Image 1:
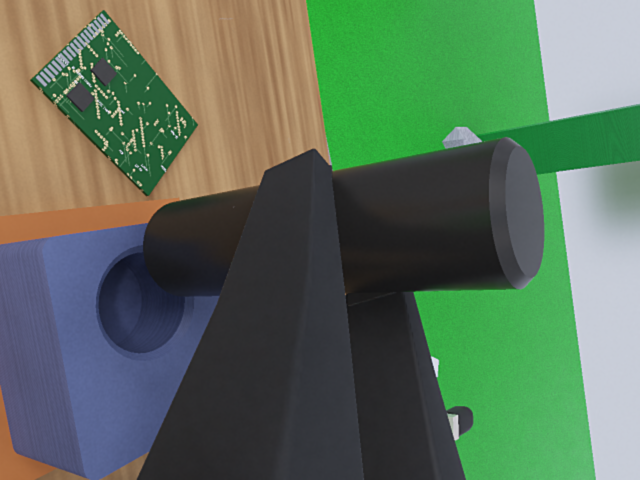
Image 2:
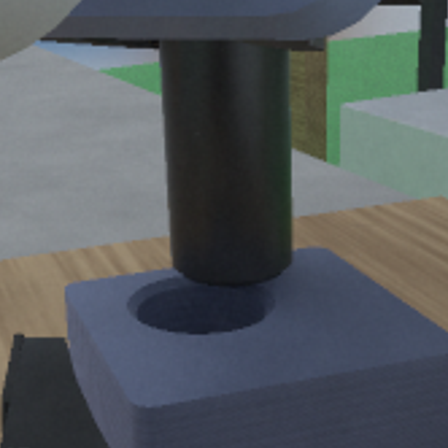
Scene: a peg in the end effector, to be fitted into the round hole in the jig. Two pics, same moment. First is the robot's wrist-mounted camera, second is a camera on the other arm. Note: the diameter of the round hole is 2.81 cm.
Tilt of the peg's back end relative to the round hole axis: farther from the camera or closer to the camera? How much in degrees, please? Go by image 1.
1° closer
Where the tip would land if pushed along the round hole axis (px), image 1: (176, 249)
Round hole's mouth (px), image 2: (200, 302)
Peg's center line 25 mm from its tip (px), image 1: (240, 242)
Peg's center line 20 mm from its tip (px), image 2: (228, 184)
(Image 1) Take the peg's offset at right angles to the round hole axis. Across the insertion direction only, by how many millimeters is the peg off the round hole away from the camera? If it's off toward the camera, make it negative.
+10.1 mm
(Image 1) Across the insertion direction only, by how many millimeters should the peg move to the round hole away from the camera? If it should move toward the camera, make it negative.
-10.1 mm
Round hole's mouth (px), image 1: (149, 302)
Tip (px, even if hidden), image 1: (180, 249)
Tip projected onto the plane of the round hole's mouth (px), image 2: (231, 273)
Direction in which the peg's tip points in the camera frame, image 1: [-0.80, 0.08, 0.60]
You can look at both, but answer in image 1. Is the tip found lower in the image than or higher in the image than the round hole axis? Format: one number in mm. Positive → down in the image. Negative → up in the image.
-14.6
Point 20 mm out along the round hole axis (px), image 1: (197, 301)
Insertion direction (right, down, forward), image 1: [-0.81, 0.07, 0.58]
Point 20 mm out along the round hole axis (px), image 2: (198, 214)
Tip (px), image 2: (231, 267)
